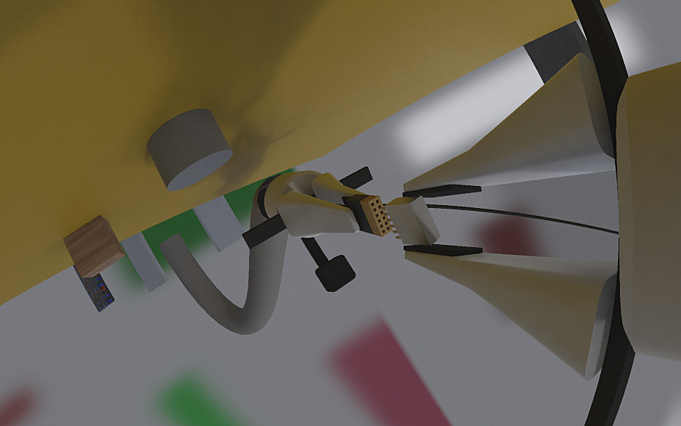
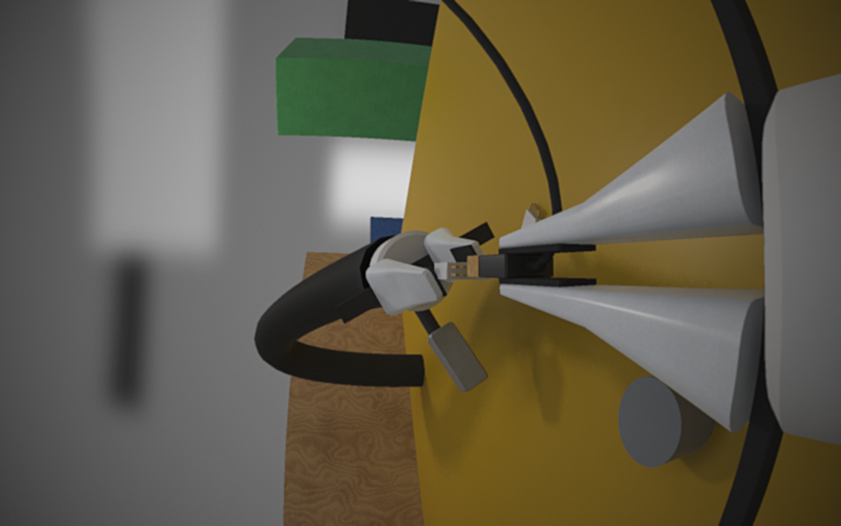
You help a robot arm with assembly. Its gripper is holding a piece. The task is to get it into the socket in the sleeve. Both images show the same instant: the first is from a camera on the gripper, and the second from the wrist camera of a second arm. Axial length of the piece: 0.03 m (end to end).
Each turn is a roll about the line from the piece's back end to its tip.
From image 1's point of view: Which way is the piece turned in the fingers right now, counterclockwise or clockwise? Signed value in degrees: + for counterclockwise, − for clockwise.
30
